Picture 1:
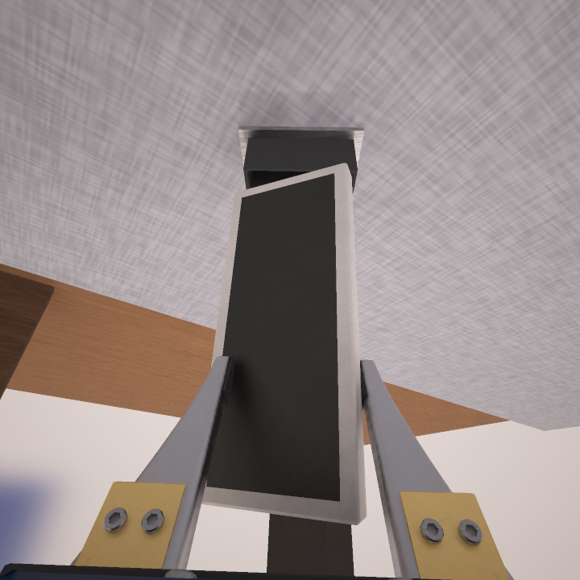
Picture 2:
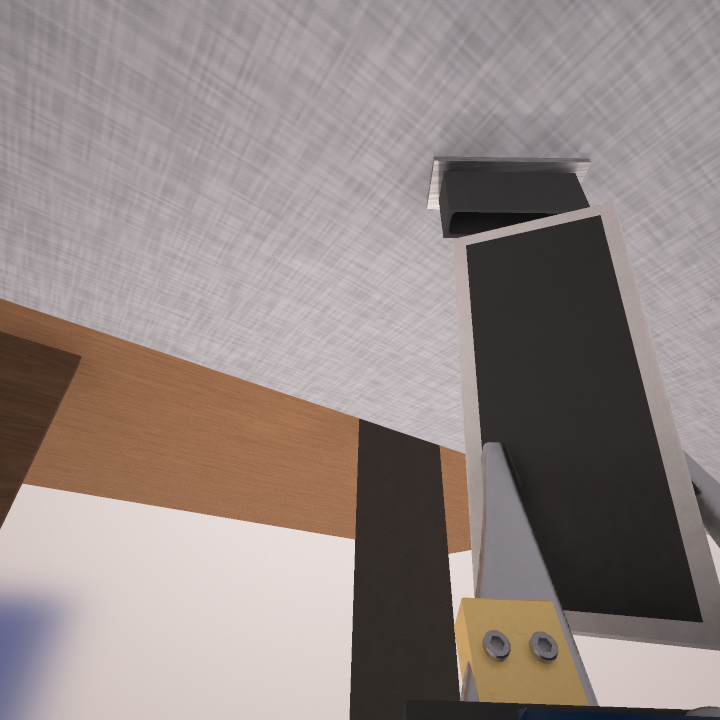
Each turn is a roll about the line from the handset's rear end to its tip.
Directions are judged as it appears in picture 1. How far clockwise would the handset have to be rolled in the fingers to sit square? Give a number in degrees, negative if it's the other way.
+23
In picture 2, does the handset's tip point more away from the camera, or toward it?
away
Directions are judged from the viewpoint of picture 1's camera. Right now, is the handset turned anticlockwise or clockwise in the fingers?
anticlockwise
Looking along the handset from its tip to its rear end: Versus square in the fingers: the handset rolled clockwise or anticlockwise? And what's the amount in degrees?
clockwise, 23°
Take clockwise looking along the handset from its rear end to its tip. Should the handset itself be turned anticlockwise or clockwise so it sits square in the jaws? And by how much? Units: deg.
clockwise, 23°
